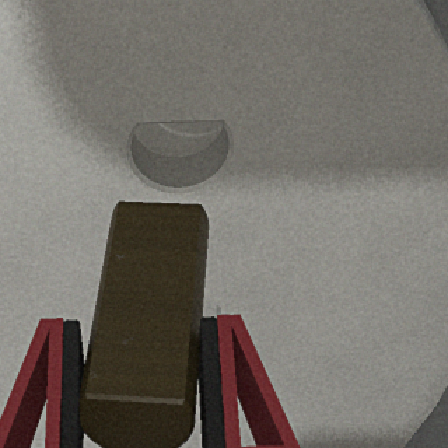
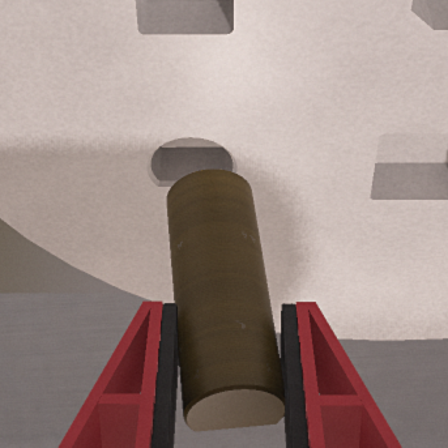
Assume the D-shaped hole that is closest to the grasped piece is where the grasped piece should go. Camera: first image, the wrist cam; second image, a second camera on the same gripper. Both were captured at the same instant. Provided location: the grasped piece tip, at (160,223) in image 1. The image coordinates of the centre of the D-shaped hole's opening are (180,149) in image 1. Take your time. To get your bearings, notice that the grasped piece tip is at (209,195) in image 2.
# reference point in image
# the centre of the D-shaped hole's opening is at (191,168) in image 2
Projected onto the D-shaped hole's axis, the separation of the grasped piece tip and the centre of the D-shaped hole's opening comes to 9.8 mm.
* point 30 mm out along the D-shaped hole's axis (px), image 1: (190,296)
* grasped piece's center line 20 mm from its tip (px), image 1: (147,326)
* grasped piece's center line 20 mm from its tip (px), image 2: (223,309)
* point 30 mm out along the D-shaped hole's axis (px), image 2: (186,331)
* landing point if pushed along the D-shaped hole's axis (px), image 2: (209,147)
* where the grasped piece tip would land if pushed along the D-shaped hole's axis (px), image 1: (158,180)

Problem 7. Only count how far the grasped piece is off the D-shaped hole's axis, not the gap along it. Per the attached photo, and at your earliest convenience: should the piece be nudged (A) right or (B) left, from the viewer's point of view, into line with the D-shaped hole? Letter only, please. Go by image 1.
A

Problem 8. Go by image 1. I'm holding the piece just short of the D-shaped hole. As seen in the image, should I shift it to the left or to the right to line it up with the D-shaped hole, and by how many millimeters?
To the right, 3.3 mm

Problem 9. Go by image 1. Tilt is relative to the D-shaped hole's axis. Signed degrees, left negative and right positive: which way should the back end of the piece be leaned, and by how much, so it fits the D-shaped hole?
+6°

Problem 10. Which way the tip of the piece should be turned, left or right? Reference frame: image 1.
It should be turned to the left.

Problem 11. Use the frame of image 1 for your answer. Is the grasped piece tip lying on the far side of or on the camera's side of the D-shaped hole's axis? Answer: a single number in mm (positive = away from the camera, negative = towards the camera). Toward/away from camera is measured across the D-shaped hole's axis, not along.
4.7
